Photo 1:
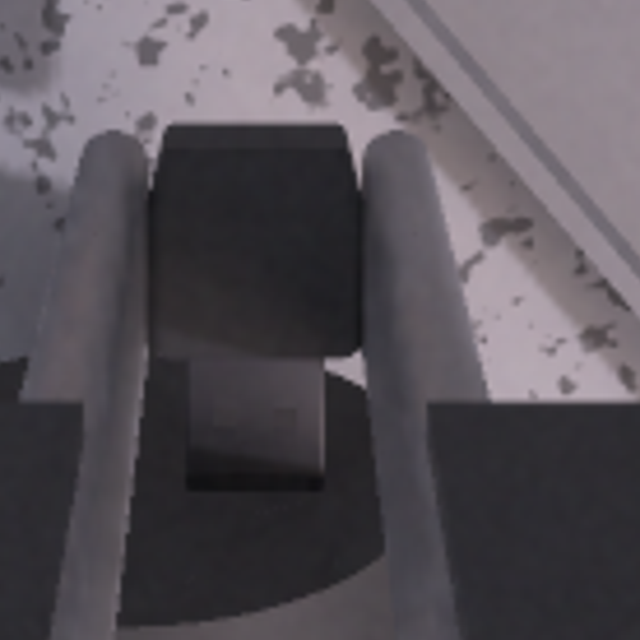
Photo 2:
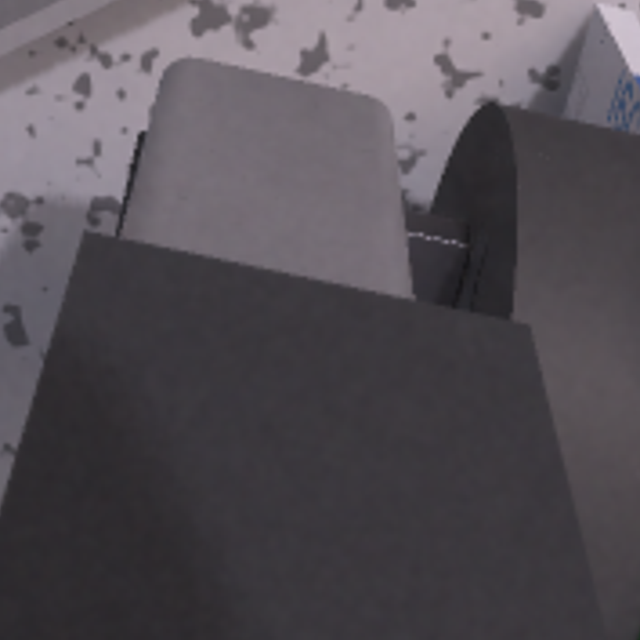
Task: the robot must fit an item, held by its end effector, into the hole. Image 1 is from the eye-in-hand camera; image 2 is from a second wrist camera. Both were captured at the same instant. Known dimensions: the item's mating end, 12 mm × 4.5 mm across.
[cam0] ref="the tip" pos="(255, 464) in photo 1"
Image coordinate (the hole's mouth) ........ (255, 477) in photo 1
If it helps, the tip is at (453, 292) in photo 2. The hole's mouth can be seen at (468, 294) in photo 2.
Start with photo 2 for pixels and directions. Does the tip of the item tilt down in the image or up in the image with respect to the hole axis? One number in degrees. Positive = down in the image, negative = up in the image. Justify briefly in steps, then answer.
Tip at (453, 292)
30 mm back along its center line: (127, 222)
If it were straight, that would be at (127, 222)
The difference has a component of 0.0 px up in the image
At about 11.69 px/mm, that's 0.0 / 11.69 = 0.0 mm
Its back end leans asin(0.0 / 30) = 0° that way
Answer: 0

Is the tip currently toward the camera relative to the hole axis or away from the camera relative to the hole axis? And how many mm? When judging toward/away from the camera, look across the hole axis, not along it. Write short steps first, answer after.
Photo 2: tip at (453, 292), hole at (468, 294)
Photo 1: tip at (255, 464), hole at (255, 477)
Let g be the gap along the axis, d the offset away from photo 2's camera, and s the offset downward in photo 2
s ≈ 0.1 mm
In photo 2 it looks 1.3 mm out along the axis: 0.98 g + 0.21 d = 1.3
In photo 1 it looks 0.0 mm across the axis (right is positive): -0.47 d - 0.88 s = 0.0
Solving: g = 1.4 mm, d = -0.2 mm
Answer: Toward, 0.2 mm

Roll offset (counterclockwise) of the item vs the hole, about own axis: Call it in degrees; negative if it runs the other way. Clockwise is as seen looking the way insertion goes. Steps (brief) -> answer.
Across its tip, its midline runs from (437, 350) to (470, 233)
Matched to the hole, that would run from (437, 350) to (470, 233)
So it's rolled about 0°
Answer: 0
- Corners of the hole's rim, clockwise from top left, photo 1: (186, 464), (323, 464), (325, 491), (184, 491)
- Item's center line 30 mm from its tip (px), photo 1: (255, 144)
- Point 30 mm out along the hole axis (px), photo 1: (255, 158)
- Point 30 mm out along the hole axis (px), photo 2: (142, 225)
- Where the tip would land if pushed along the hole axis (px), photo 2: (468, 295)
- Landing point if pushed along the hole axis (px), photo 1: (255, 478)
